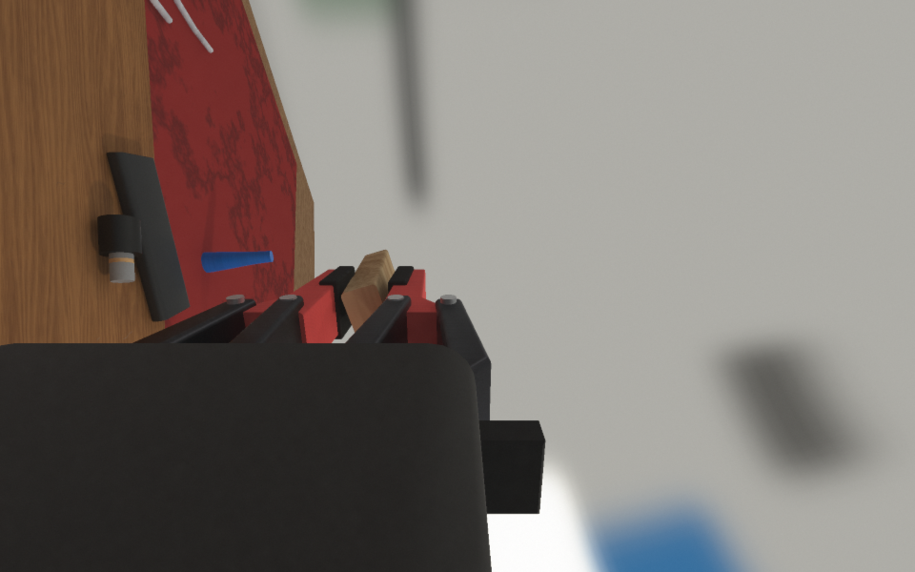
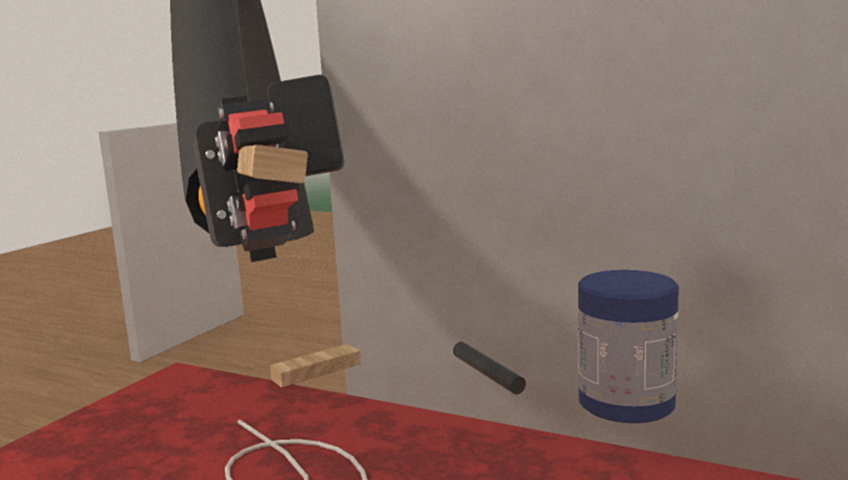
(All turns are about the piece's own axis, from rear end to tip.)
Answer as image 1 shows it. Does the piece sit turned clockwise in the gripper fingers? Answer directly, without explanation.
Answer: no
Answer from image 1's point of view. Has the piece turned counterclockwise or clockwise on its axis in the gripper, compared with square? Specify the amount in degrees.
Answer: counterclockwise, 15.6 degrees
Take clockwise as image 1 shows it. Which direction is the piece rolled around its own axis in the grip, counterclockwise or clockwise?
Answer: counterclockwise
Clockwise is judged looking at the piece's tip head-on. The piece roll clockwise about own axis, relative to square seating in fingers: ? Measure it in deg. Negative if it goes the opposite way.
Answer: 15.6
